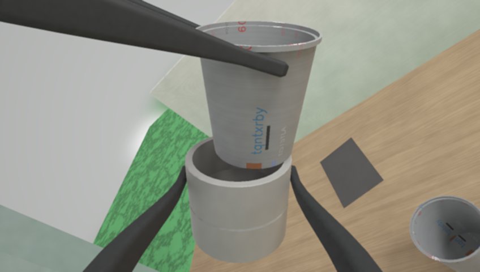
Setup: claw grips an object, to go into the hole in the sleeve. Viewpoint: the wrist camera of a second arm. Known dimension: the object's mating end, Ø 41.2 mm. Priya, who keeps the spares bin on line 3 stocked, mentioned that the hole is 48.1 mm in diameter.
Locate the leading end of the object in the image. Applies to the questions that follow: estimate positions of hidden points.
(253, 145)
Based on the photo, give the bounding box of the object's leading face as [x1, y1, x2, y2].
[214, 127, 292, 168]
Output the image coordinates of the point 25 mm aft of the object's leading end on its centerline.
(254, 102)
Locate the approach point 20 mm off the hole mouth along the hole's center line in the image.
(238, 119)
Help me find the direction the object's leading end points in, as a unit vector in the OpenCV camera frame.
[-0.02, 0.87, 0.50]
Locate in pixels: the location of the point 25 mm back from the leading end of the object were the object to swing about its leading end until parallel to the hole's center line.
(254, 101)
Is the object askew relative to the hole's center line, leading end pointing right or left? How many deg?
1 degree left
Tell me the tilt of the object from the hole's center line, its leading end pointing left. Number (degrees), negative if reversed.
1
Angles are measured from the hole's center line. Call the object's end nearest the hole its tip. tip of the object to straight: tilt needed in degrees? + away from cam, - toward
-4°
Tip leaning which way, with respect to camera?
Away from the camera.
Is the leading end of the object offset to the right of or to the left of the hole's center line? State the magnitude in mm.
7.8 mm right
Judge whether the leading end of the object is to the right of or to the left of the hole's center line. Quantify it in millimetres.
7.8 mm right
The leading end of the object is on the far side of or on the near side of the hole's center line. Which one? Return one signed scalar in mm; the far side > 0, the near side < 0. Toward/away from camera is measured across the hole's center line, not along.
4.9
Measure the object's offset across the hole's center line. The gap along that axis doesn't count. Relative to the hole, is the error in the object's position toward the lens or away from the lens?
Away from the lens
